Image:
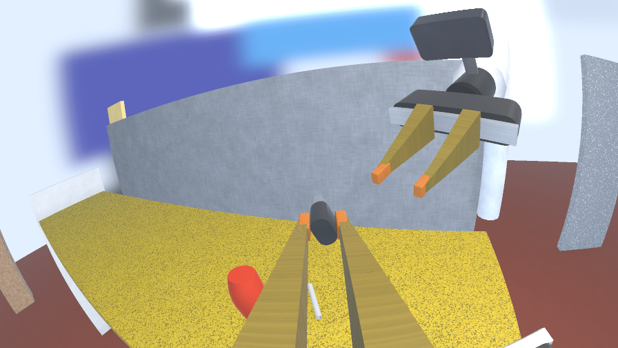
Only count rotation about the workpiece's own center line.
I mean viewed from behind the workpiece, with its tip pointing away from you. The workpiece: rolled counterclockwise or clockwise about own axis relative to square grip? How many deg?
Counterclockwise, 26 degrees
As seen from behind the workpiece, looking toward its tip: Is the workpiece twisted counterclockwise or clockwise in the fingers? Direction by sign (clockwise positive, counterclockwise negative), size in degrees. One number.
-26
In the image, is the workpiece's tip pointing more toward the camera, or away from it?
Away
